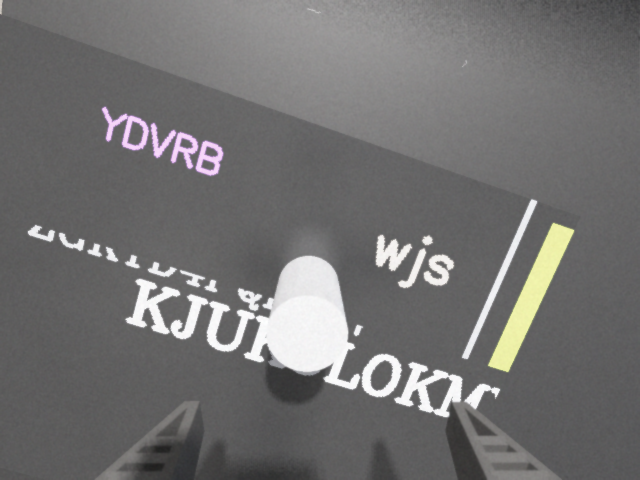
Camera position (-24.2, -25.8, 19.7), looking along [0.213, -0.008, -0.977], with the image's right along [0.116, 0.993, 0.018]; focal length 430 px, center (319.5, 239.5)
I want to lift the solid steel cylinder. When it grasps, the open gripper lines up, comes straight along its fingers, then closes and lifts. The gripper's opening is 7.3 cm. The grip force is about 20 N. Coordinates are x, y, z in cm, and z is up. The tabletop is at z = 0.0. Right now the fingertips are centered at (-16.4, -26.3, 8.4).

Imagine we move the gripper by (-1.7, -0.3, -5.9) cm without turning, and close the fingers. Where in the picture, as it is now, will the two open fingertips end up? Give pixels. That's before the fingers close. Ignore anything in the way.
(222, 294) and (395, 295)

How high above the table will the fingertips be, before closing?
2.5 cm

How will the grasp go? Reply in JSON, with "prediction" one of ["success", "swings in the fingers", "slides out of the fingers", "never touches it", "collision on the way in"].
{"prediction": "success"}

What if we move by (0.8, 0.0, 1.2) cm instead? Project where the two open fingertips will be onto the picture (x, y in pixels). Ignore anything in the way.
(196, 471) and (463, 470)

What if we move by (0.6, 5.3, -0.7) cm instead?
(380, 401) and (610, 401)

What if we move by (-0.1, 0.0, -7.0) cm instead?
(240, 319) and (400, 320)
